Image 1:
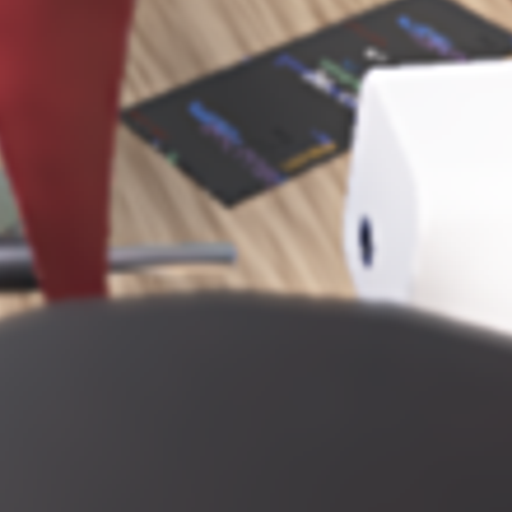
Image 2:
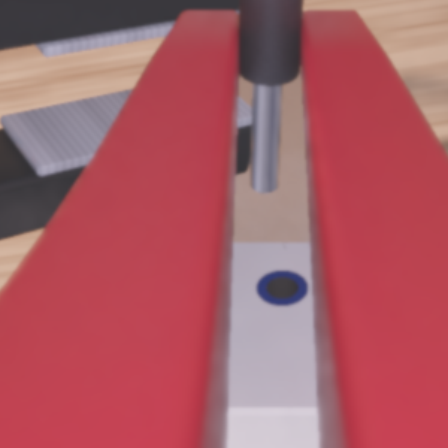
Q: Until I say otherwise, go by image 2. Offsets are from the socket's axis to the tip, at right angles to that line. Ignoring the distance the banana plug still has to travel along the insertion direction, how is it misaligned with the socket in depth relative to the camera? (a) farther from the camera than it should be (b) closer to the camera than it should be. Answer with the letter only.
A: b

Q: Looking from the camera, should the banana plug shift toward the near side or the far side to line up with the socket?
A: Far side

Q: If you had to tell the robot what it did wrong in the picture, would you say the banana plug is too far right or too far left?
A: I'd say it's too far left.

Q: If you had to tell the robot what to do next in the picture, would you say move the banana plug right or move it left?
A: I'd say move it right.

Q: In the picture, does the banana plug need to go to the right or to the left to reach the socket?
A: It needs to go to the right.

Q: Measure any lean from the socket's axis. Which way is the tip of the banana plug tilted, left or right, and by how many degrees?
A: Left, 2 degrees

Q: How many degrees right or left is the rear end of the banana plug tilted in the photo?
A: 2° right.

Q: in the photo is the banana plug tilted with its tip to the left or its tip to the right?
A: left
